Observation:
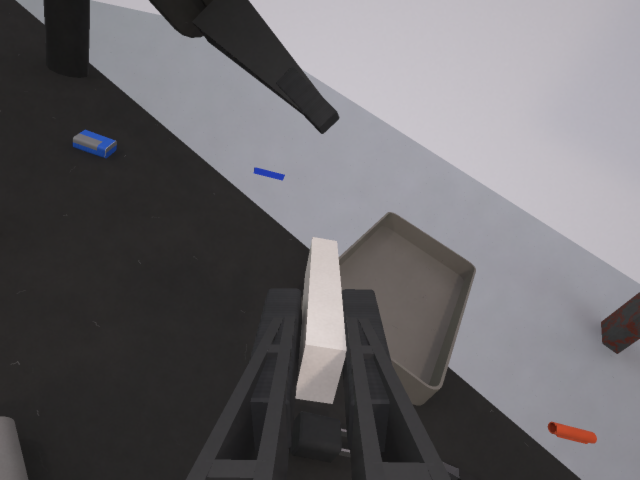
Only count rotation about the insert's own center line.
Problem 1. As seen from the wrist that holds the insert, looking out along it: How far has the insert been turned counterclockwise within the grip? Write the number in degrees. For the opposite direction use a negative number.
-10
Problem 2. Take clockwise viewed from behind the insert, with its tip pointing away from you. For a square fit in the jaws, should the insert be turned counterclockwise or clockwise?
Counterclockwise
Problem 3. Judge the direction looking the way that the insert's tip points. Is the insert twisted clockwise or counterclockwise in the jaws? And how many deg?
Clockwise, 10°
